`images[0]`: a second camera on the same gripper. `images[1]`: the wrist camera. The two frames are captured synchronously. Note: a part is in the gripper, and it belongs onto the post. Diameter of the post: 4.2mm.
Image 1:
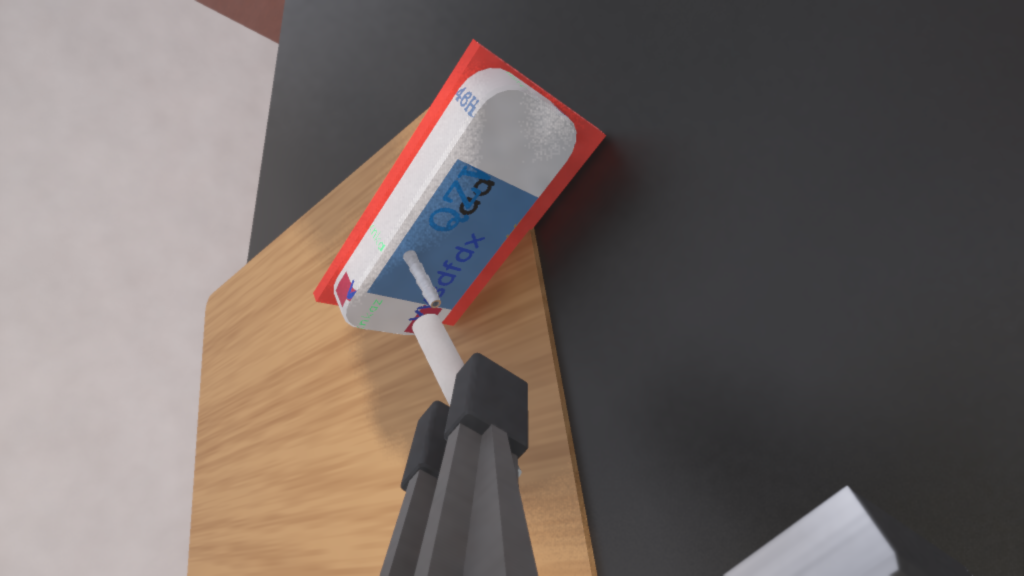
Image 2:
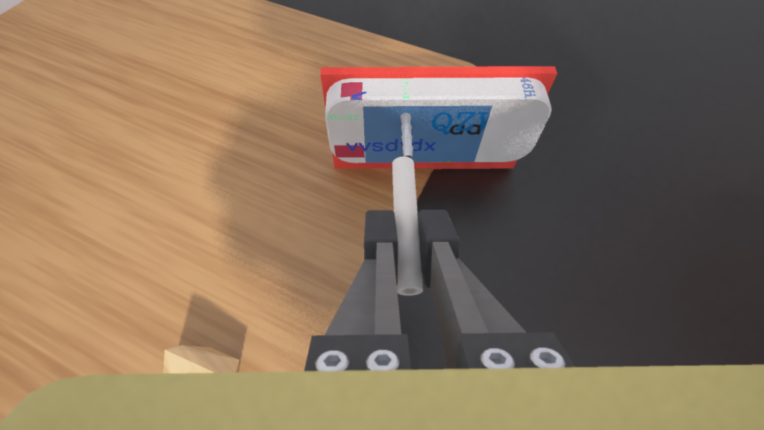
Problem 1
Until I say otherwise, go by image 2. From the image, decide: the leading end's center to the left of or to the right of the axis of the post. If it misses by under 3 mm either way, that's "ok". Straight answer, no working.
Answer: ok

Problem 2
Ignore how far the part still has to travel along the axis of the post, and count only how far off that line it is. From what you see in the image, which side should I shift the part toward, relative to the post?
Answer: The right

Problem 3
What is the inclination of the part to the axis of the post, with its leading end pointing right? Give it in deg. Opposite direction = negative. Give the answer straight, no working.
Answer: 0

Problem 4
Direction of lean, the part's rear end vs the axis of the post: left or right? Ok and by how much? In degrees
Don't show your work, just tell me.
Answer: 0 degrees

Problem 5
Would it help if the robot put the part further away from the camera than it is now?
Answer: Yes

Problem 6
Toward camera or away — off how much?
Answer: 5.1 mm toward the camera.
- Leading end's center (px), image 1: [425, 323]
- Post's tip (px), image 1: [435, 303]
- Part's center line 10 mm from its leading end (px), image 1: [439, 349]
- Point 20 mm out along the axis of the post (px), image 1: [463, 355]
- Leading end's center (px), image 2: [403, 163]
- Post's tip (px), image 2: [408, 158]
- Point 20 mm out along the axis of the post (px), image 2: [410, 201]
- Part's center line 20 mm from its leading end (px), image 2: [405, 209]
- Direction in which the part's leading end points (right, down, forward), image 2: [-0.02, -0.85, 0.52]
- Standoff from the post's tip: 6.3 mm
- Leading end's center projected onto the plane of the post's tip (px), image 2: [402, 149]
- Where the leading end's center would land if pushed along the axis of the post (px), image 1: [417, 307]
